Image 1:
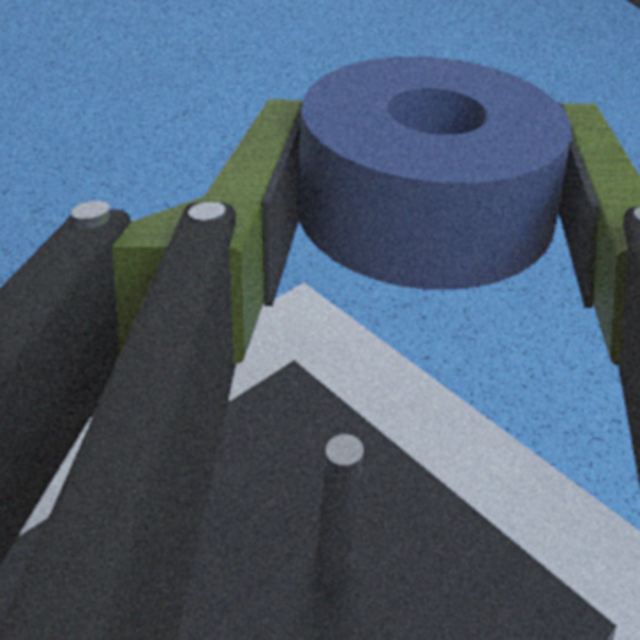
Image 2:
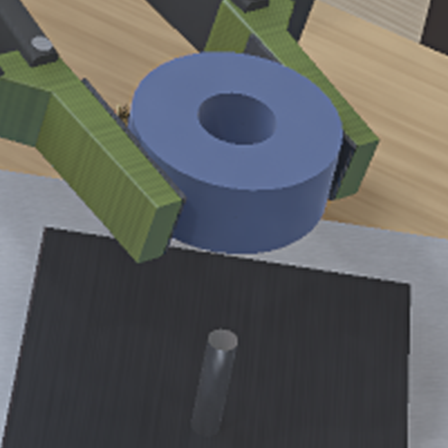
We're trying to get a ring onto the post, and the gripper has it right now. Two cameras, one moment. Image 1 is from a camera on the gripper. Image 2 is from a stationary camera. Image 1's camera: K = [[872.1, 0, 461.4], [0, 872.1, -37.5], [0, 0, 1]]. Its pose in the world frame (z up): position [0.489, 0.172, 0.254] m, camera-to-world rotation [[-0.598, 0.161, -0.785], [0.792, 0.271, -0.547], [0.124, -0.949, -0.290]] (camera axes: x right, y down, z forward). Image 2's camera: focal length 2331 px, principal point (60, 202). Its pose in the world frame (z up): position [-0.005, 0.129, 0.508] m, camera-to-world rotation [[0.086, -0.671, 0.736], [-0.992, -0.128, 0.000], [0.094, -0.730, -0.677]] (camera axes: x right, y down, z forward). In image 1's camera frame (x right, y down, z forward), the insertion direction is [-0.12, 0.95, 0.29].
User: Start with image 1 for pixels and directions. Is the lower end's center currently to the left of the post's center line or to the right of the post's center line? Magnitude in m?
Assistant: right, 0.010 m

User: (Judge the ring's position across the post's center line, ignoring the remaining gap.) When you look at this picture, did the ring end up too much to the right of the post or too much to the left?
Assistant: right

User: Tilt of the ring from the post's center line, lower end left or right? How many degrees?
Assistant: right, 1.0°

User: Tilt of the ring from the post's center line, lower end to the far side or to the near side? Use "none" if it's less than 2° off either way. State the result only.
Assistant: none
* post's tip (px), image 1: (344, 449)
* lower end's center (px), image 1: (427, 206)
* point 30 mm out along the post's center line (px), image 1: (358, 321)
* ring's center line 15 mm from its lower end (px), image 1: (435, 130)
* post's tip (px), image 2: (223, 340)
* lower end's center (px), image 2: (223, 183)
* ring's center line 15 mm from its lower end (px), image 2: (234, 132)
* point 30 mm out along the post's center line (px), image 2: (241, 250)
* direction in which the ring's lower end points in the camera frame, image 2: [-0.11, 0.74, 0.67]
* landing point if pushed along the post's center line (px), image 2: (190, 355)
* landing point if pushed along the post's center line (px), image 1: (395, 452)

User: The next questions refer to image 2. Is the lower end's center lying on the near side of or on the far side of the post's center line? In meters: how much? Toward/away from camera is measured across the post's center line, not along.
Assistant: near side, 0.007 m
